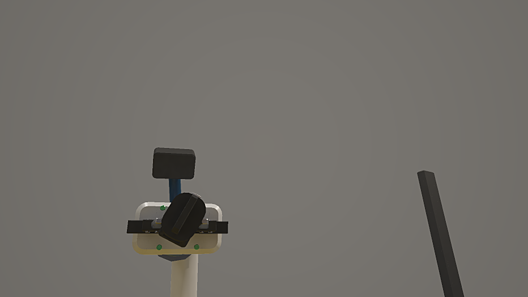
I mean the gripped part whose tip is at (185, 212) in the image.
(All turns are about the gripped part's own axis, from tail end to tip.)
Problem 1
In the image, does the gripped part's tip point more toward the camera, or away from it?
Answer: Toward
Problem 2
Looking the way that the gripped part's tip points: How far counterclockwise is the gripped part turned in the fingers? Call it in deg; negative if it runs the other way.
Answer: 27
